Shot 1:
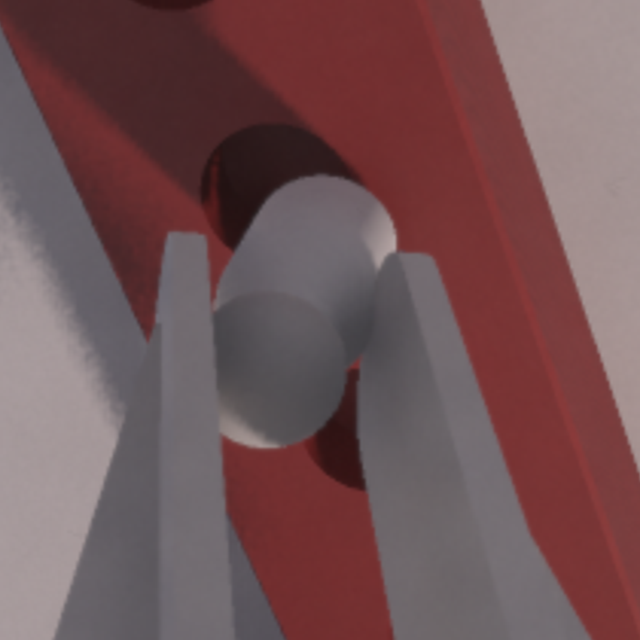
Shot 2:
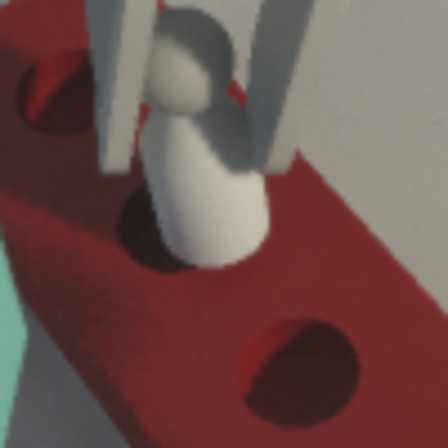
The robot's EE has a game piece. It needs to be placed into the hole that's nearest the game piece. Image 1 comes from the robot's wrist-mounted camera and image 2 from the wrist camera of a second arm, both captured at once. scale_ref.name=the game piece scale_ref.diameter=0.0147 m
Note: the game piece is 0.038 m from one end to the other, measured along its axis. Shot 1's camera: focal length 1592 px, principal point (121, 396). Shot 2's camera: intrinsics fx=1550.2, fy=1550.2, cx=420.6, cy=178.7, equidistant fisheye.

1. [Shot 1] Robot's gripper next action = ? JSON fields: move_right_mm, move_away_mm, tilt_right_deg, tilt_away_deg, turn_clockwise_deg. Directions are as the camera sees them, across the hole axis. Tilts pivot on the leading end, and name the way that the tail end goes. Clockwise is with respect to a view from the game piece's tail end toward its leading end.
{"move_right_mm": -6.3, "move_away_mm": -1.6, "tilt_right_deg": 1, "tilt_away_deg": 6, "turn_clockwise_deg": 0}

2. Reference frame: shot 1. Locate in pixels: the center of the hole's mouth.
(276, 197)

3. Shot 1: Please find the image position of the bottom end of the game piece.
(324, 244)

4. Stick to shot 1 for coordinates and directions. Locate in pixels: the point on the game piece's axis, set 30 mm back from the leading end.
(271, 360)

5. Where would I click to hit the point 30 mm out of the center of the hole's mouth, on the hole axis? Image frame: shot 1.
(209, 338)

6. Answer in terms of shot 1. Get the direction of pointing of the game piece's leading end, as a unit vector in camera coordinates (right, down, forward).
[0.26, -0.41, 0.87]

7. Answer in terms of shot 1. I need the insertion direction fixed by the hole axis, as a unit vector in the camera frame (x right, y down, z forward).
[0.27, -0.51, 0.82]

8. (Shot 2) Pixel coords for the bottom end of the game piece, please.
(215, 225)

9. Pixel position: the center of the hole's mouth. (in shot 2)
(174, 222)

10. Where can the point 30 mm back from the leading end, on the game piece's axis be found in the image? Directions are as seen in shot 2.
(182, 71)

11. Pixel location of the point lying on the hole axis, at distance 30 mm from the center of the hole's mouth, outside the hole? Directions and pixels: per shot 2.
(138, 92)

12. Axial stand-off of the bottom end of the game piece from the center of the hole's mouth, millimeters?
2 mm

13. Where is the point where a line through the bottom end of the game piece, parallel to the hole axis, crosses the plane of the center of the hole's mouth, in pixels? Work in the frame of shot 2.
(217, 234)

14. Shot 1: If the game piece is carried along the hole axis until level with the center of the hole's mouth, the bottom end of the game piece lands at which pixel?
(328, 234)

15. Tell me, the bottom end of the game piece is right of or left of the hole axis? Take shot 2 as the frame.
Right

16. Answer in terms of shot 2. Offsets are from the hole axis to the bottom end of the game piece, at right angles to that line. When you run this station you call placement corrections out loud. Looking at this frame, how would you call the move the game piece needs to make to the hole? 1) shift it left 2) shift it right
1
